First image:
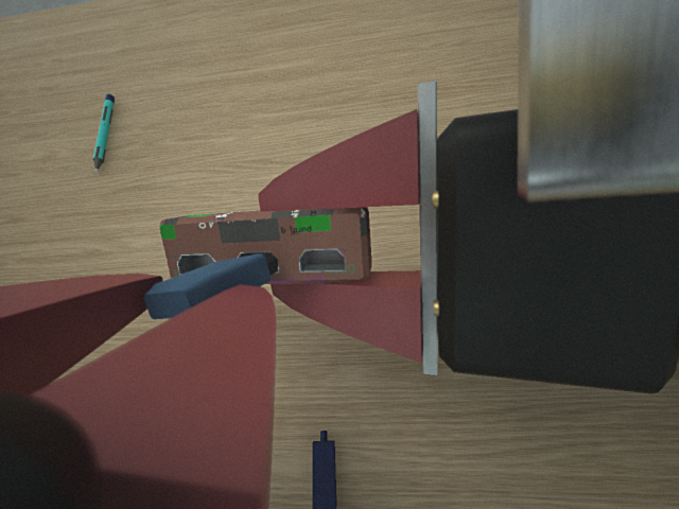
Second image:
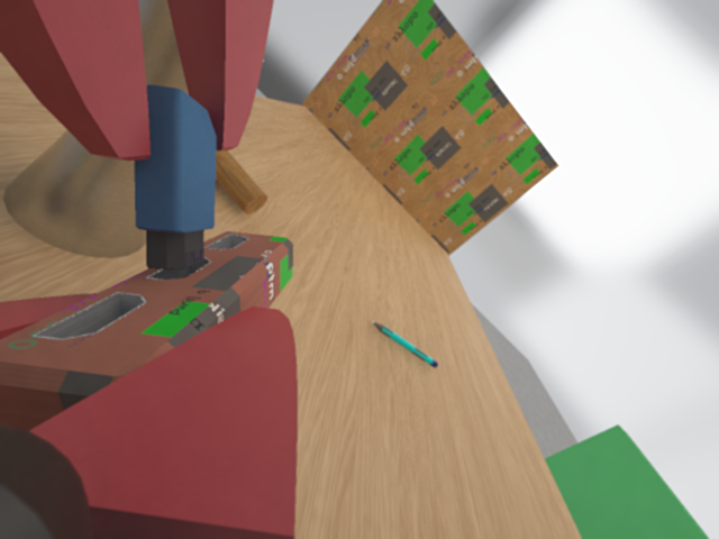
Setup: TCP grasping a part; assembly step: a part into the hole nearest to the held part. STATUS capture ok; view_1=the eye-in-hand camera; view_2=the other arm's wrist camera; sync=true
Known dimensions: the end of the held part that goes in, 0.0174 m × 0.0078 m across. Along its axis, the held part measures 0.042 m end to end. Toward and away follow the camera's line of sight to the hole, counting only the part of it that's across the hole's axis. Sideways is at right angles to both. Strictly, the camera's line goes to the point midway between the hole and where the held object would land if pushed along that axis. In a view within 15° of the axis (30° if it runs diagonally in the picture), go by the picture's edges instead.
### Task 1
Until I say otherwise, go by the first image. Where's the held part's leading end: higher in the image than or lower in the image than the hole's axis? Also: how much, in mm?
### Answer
higher, 0.1 mm

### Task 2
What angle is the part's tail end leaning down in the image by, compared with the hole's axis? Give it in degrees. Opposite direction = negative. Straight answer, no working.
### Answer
1

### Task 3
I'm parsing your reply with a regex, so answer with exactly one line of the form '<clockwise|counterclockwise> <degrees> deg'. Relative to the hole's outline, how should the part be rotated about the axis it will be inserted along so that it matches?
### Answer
clockwise 9 deg

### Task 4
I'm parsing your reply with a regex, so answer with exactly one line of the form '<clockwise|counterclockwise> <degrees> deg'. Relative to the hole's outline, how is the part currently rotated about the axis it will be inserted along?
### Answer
counterclockwise 9 deg

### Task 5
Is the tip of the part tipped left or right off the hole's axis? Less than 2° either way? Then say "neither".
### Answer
right

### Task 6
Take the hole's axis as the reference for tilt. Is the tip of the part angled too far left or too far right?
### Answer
Too far right

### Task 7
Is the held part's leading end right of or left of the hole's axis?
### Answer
right
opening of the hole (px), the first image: [256, 262]
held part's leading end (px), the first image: [258, 263]
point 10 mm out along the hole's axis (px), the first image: [244, 269]
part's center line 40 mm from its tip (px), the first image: [172, 302]
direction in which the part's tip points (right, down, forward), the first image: [0.36, -0.25, 0.90]
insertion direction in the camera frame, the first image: [0.18, -0.24, 0.95]
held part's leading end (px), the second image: [179, 263]
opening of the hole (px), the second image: [184, 267]
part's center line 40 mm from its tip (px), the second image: [180, 107]
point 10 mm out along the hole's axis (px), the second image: [180, 232]
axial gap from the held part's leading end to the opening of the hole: 1.7 mm
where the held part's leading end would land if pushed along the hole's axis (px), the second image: [180, 269]
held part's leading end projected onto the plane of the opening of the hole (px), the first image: [260, 262]

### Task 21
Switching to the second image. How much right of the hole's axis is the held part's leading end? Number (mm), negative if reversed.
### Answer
-1.0

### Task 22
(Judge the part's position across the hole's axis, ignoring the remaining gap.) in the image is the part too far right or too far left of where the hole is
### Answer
too far left
